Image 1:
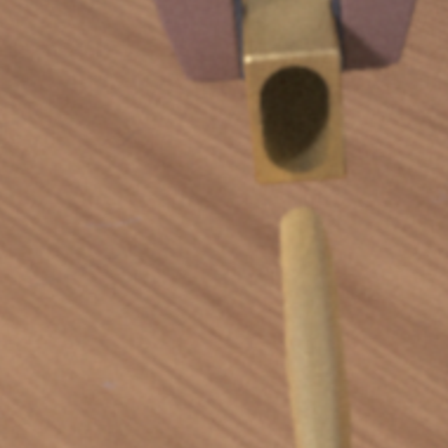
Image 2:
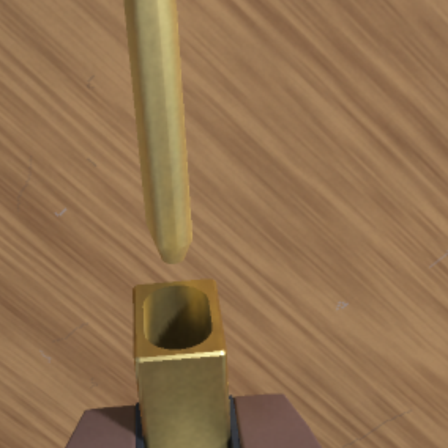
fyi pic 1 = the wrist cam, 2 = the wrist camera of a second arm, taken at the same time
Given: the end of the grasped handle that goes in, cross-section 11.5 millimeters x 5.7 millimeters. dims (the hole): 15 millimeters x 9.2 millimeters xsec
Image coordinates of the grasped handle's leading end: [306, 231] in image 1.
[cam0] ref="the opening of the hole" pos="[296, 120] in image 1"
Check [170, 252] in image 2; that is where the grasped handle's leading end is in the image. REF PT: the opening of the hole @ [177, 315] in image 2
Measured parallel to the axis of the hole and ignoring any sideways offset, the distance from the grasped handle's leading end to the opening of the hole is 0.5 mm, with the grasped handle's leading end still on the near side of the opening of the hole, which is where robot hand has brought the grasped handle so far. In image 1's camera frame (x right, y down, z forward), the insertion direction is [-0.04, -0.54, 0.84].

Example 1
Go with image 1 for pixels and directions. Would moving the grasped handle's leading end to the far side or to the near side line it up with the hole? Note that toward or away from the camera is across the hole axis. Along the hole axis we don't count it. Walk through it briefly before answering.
Image 1: leading end at [306, 231], hole at [296, 120]
Image 2: leading end at [170, 252], hole at [177, 315]
Let g be the gap along the axis, d the offset away from image 1's camera, and s the offset to the right in image 1
s ≈ 0.1 mm
In image 1 it looks 14.7 mm out along the axis: 0.41 g + 0.91 d = 14.7
In image 2 it looks 9.7 mm out along the axis: 0.81 g + 0.58 d = 9.7
Solving: g = 0.6 mm, d = 15.9 mm
Answer: Near side

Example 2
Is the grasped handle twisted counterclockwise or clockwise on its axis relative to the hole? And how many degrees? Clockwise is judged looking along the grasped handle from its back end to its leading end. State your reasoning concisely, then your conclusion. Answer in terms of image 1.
Across its leading end, its midline runs from [294, 233] to [318, 228]
Matched to the hole, that would run from [293, 232] to [319, 230]
So it's rolled about 10° counterclockwise
Answer: Counterclockwise, 10 deg
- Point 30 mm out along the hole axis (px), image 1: [305, 234]
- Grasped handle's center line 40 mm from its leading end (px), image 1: [320, 409]
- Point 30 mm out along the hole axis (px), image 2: [159, 109]
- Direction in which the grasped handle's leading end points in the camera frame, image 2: [0.07, 0.83, 0.56]
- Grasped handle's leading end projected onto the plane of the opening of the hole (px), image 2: [170, 255]
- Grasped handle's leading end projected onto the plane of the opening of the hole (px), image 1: [306, 229]
